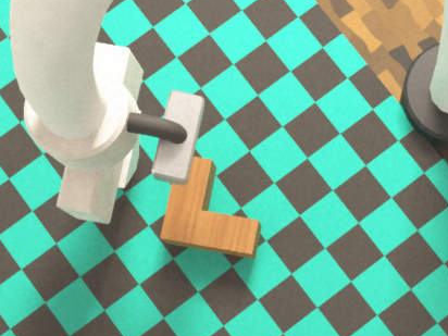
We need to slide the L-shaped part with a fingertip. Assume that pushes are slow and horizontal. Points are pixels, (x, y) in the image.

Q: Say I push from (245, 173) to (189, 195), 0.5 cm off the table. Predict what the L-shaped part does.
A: It slides, and turns counterclockwise by about 35° (seen from above).
